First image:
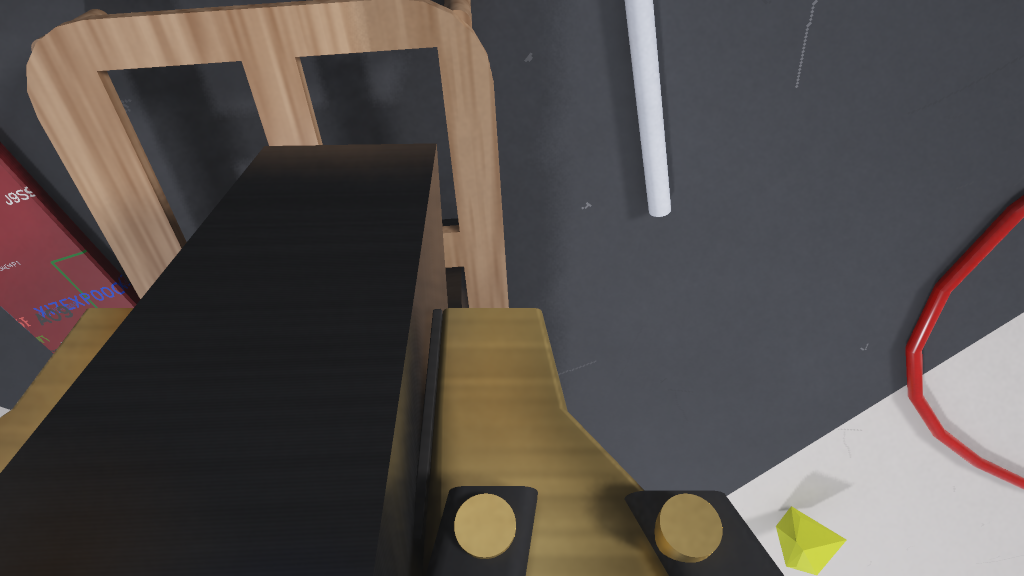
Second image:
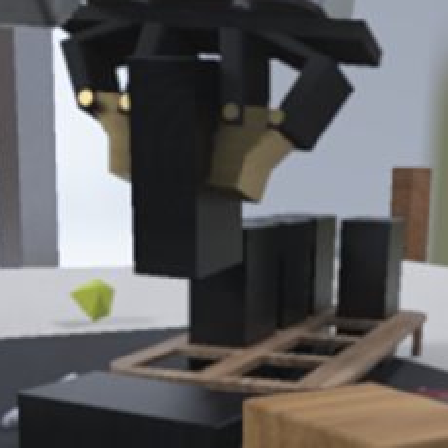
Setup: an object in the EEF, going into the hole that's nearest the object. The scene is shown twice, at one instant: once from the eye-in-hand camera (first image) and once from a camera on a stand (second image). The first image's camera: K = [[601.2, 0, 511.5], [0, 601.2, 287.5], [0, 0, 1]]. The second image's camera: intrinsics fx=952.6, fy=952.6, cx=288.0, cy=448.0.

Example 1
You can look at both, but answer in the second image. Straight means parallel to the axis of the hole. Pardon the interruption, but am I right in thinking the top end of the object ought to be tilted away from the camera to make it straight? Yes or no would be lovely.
Yes

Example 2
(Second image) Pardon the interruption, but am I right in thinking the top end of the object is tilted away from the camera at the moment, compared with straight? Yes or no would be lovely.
No

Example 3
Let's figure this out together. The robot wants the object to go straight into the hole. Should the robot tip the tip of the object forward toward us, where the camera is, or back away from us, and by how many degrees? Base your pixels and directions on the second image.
Forward toward us, 4.8 degrees.

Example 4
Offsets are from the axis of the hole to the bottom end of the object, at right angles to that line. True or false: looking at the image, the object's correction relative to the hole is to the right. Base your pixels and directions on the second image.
False

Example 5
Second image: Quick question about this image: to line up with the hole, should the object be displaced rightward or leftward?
It should be displaced leftward.

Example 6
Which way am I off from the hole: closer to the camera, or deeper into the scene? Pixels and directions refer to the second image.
Deeper into the scene.

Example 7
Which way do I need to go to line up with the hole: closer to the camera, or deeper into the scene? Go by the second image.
Closer to the camera.

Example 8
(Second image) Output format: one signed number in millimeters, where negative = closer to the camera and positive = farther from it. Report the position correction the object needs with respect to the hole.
-2.1
